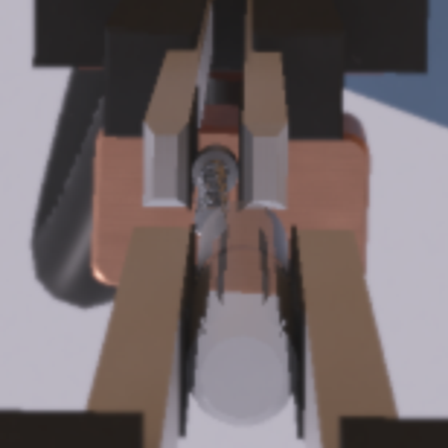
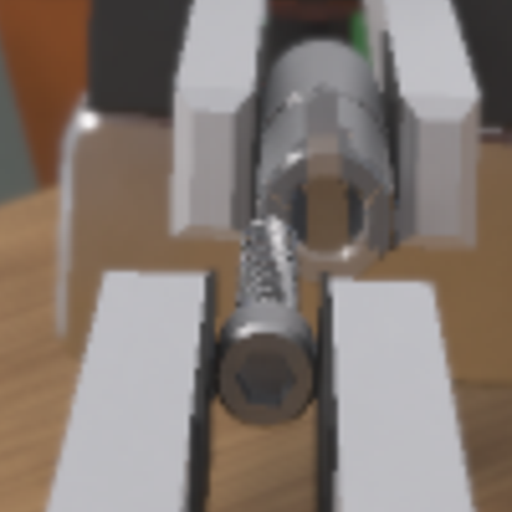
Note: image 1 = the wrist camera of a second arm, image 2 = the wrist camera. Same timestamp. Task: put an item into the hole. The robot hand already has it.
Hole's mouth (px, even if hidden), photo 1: (243, 242)
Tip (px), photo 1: (210, 223)
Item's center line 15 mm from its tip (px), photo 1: (214, 183)
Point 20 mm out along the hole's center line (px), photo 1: (244, 187)
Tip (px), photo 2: (269, 245)
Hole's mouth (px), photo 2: (326, 218)
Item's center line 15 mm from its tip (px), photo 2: (267, 326)
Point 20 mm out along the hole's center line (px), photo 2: (330, 320)
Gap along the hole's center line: 6.4 mm
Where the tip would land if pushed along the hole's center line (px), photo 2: (270, 215)
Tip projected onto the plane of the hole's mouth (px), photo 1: (208, 242)

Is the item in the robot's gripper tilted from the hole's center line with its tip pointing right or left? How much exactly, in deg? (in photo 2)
0 degrees
